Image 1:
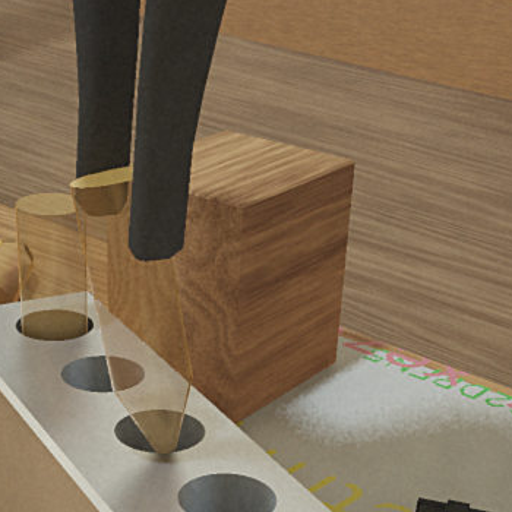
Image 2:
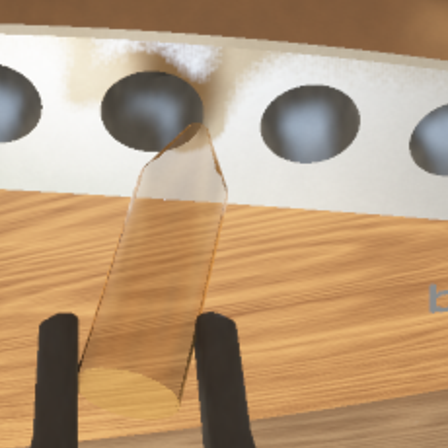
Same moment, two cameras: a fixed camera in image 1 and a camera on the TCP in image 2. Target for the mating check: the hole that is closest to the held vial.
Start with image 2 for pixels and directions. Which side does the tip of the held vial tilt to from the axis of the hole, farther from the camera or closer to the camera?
closer
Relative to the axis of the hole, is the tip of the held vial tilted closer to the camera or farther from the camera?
closer
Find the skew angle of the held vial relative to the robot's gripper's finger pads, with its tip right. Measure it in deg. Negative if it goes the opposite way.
15.2
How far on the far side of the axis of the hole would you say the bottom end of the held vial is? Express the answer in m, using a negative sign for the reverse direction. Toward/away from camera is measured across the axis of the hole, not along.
0.003
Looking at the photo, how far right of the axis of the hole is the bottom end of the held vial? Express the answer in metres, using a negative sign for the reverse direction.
0.007
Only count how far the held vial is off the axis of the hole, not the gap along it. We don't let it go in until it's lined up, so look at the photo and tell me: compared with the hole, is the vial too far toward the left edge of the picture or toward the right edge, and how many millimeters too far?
Toward the right edge, 7 mm
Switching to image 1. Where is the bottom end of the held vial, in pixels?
[165, 449]
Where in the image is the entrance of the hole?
[159, 430]
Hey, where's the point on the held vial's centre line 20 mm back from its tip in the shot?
[144, 341]
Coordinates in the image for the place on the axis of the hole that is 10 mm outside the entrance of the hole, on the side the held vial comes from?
[160, 380]
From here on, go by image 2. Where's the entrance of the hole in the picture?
[152, 113]
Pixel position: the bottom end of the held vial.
[198, 130]
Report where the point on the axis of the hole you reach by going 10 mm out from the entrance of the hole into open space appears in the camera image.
[150, 154]
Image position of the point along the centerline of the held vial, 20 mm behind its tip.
[172, 227]
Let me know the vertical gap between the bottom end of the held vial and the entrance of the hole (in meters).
0.001
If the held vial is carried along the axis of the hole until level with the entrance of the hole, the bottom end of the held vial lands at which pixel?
[197, 128]
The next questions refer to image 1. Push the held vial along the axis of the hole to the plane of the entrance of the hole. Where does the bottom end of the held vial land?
[165, 452]
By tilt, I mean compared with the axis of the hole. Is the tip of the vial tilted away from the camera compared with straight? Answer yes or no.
no
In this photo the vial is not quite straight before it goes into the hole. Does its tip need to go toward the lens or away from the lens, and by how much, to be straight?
Away from the lens, 7.1°
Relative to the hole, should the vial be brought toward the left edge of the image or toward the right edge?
It should be brought toward the left edge.
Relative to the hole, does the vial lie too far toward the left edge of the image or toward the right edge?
It lies too far toward the right edge.
